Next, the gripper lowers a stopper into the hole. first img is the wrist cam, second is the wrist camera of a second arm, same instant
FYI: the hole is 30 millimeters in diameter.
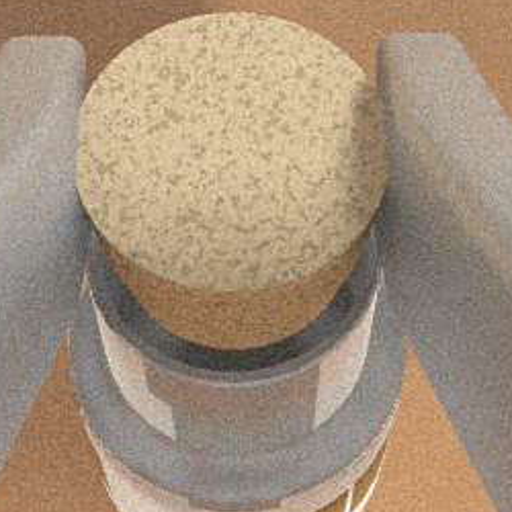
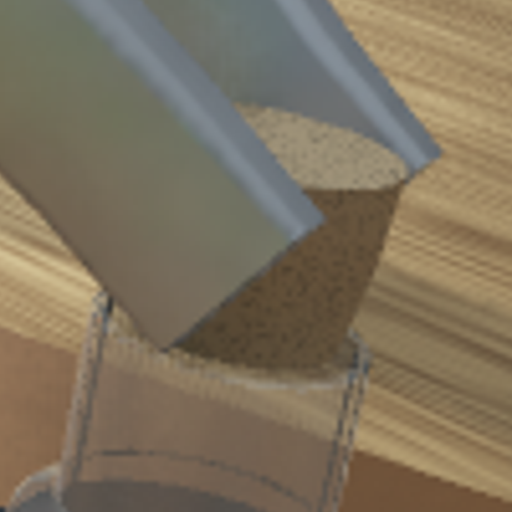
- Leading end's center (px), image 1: (234, 243)
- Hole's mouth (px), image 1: (233, 244)
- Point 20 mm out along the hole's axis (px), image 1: (230, 158)
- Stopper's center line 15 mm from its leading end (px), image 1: (233, 180)
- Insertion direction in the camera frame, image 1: [0.00, 0.47, 0.89]
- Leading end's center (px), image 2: (232, 325)
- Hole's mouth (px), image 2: (232, 326)
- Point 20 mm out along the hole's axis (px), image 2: (267, 164)
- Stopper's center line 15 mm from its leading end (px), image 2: (258, 204)
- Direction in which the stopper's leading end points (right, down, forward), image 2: [-0.18, 0.94, 0.28]
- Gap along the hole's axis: 0.2 mm
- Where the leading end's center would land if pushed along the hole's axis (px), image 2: (231, 326)
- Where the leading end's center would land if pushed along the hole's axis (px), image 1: (234, 244)

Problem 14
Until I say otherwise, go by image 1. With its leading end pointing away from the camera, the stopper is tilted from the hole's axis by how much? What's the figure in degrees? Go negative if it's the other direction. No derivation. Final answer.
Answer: -0.1
